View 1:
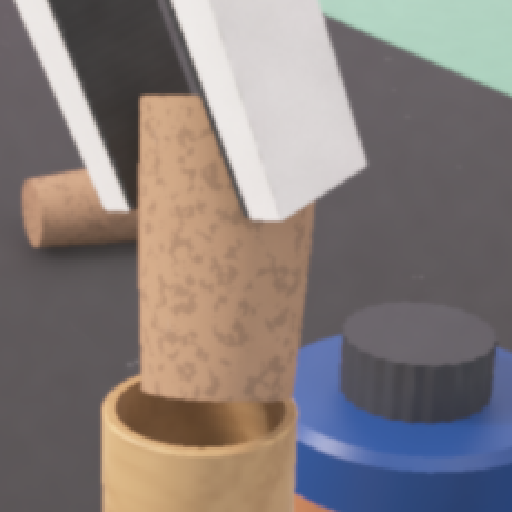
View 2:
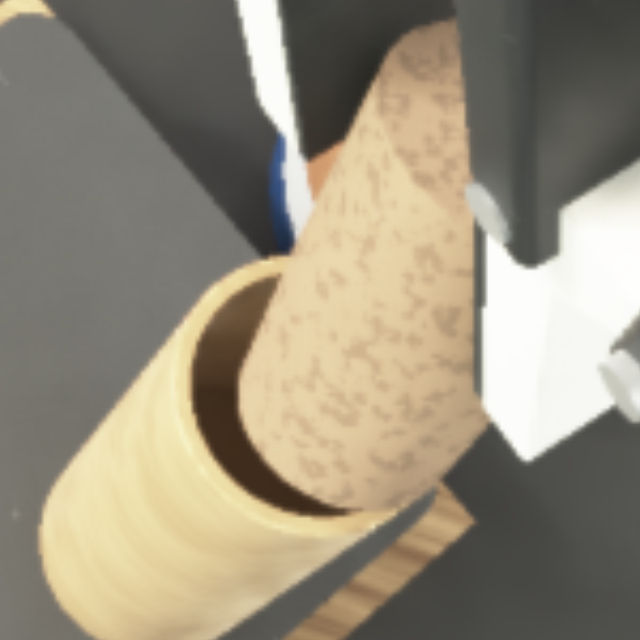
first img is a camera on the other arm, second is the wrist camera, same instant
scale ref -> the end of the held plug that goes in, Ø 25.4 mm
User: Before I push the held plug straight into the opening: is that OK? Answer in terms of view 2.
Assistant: No. Tilt the held plug's rear end 4 deg to the left and 20 deg toward the bottom of the picture, pivoting on its tip. Move the held plug 2 mm to the left and 3 mm toward the top of the picture. Then push it straight in.
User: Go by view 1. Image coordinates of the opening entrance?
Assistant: (200, 407)
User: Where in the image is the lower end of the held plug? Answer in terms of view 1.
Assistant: (217, 392)
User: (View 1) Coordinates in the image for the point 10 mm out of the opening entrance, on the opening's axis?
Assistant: (201, 347)
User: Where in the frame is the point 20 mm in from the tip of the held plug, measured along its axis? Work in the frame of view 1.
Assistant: (223, 258)
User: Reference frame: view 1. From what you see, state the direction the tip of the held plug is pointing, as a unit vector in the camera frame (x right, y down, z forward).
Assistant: [-0.05, 1.00, 0.07]
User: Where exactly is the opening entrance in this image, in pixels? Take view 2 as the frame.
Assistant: (315, 393)
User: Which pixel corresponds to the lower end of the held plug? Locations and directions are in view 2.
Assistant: (345, 415)
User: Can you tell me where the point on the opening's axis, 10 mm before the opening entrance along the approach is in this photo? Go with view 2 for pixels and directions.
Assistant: (344, 365)
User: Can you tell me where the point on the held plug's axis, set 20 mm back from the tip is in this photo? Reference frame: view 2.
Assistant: (422, 294)
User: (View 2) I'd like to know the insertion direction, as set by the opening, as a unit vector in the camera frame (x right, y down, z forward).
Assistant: [-0.35, 0.26, 0.90]
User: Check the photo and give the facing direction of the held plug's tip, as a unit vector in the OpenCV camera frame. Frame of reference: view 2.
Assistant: [-0.39, 0.56, 0.73]
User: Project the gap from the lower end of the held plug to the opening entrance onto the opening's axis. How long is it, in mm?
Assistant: 4 mm
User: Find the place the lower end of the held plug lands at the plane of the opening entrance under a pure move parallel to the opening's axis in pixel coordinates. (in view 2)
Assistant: (333, 425)
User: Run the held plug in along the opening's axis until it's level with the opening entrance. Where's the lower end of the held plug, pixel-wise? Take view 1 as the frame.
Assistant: (216, 416)
